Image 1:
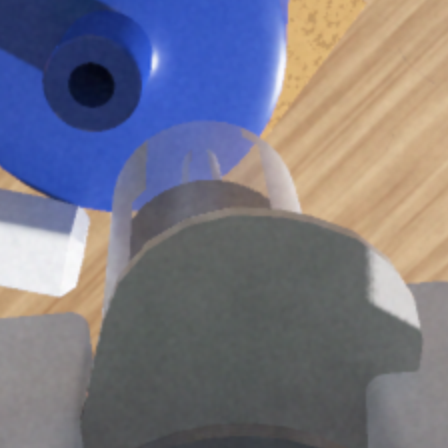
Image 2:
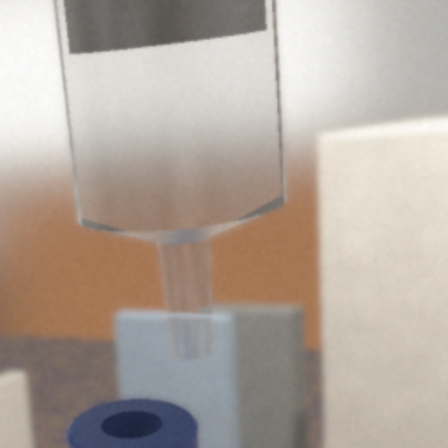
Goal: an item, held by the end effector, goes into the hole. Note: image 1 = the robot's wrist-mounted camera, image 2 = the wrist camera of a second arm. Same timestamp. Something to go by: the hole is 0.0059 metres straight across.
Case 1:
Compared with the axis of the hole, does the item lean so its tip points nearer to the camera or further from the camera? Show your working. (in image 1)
Tip at (200, 163)
50 mm back along its center line: (216, 348)
If it were straight, that would be at (159, 353)
The difference has a component of 22.2 px nearer to the camera
At about 9.73 px/mm, that's 22.2 / 9.73 = 2.3 mm
Its tail end leans asin(2.3 / 50) = 3° that way, so its tip points further from the camera
Answer: Further
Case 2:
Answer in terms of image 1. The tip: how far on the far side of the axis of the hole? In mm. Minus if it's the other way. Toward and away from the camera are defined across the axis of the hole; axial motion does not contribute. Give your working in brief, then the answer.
Image 1: tip at (200, 163), hole at (91, 85)
Image 2: tip at (192, 353), hole at (131, 424)
Let g be the gap along the axis, d the offset away from image 1's camera, and s the offset to the right in image 1
s ≈ 16.2 mm
In image 1 it looks 2.2 mm out along the axis: 0.33 g + 0.93 d - 0.15 s = 2.2
In image 2 it looks 7.1 mm out along the axis: 0.9 g - 0.06 d + 0.44 s = 7.1
Solving: g = 0.3 mm, d = 4.9 mm
Answer: 4.9
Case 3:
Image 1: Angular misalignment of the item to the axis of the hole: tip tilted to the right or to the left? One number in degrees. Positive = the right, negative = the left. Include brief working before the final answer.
Tip at (200, 163)
50 mm back along its center line: (216, 348)
If it were straight, that would be at (159, 353)
The difference has a component of 51.6 px to the right
At about 11.02 px/mm, that's 51.6 / 11.02 = 4.7 mm
Its tail end leans asin(4.7 / 50) = 5° that way, so its tip points to the left
Answer: -5
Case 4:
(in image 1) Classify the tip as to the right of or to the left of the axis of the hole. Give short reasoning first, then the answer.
Tip at (200, 163), hole at (91, 85)
Gap along the axis ≈ 0.4 mm
Pushed straight in, it lands at (200, 162)
Its miss has a component of 128.7 px to the right
Scale that way ≈ 7.93 px/mm
Offset = 128.7 / 7.93 = 16.2 mm
Answer: Right
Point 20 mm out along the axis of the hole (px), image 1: (63, 137)
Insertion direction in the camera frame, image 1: [0.12, -0.39, 0.91]
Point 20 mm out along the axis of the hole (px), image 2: (117, 218)
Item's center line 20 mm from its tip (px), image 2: (177, 164)
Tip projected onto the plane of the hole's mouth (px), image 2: (193, 356)
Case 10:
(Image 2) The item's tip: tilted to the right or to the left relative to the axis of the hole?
Right
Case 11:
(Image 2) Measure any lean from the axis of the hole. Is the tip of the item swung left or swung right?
It's swung right.
